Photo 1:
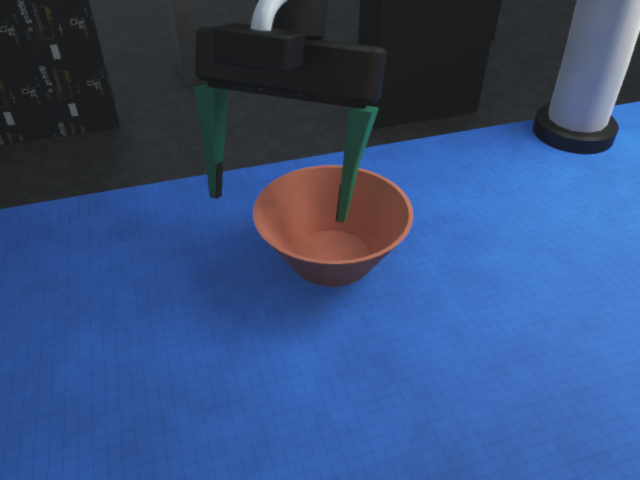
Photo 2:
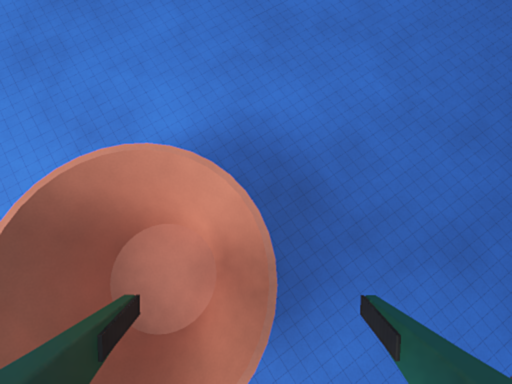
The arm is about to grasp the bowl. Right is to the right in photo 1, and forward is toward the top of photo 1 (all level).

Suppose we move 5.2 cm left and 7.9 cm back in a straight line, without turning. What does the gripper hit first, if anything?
The bowl
